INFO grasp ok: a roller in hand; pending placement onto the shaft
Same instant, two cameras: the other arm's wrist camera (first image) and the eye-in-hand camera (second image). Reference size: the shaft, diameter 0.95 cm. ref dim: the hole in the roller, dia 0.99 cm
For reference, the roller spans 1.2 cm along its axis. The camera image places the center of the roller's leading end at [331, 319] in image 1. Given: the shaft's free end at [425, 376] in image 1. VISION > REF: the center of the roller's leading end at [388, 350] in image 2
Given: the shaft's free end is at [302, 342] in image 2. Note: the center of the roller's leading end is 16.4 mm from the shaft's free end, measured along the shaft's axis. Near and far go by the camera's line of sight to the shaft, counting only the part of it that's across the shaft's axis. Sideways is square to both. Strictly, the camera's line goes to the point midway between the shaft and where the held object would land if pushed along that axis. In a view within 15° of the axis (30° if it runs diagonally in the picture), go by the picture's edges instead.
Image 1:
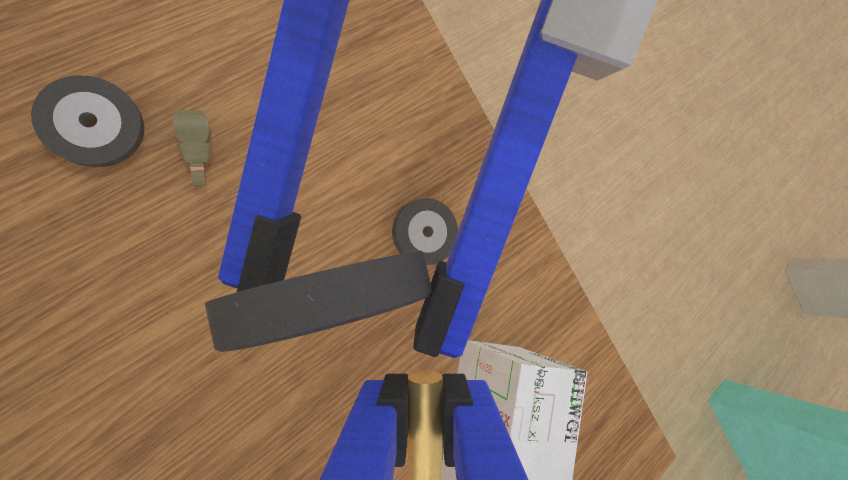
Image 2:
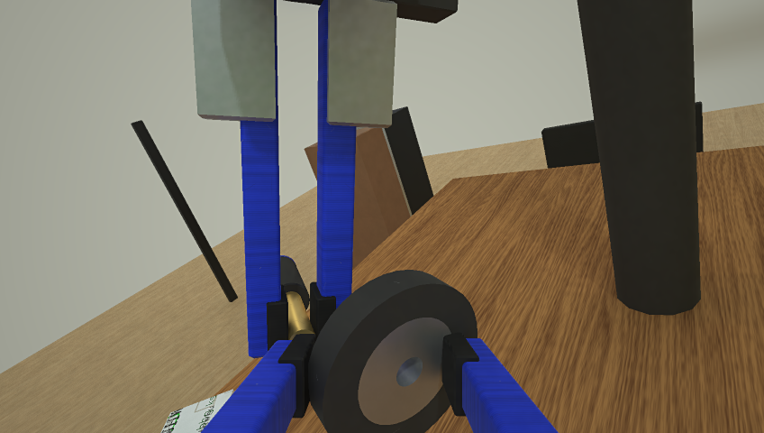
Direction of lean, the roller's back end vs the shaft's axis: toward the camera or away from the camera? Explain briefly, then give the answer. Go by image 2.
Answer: Leading end at [388, 350]
10 mm back along its center line: [405, 368]
If it were straight, that would be at [399, 365]
The difference has a component of 6.5 px away from the camera
At about 2.84 px/mm, that's 6.5 / 2.84 = 2.3 mm
Its back end leans asin(2.3 / 10) = 13° that way, so its leading end points toward the camera
Answer: away
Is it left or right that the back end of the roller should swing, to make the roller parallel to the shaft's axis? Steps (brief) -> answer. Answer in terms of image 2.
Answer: Leading end at [388, 350]
10 mm back along its center line: [405, 368]
If it were straight, that would be at [399, 365]
The difference has a component of 5.2 px right
At about 3.3 px/mm, that's 5.2 / 3.3 = 1.6 mm
Its back end leans asin(1.6 / 10) = 9° that way, so its leading end points left
Answer: left
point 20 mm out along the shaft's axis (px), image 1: [425, 305]
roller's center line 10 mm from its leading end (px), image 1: [322, 283]
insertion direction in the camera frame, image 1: [0.00, 1.00, 0.08]
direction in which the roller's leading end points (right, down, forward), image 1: [0.24, 0.97, -0.06]
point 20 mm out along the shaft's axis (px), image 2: [311, 372]
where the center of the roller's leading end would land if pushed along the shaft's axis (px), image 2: [373, 330]
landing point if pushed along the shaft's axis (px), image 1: [332, 378]
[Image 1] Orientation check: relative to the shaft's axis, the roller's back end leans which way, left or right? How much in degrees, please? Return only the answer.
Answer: left, 13 deg
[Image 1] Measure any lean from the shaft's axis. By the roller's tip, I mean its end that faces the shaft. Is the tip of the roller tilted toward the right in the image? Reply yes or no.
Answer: yes
